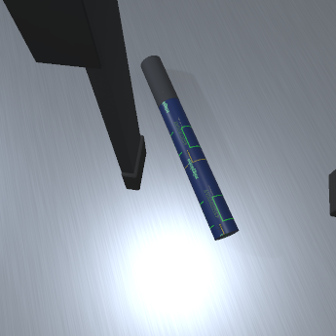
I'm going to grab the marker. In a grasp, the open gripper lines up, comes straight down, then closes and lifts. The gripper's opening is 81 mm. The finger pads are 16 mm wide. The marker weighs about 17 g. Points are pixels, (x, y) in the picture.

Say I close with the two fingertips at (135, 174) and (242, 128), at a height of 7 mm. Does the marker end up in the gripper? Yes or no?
Yes
